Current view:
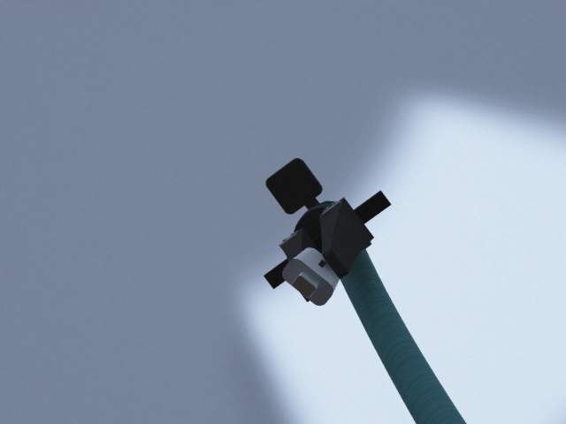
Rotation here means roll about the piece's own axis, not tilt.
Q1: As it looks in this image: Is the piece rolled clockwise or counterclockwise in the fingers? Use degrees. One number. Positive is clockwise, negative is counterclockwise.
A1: -16
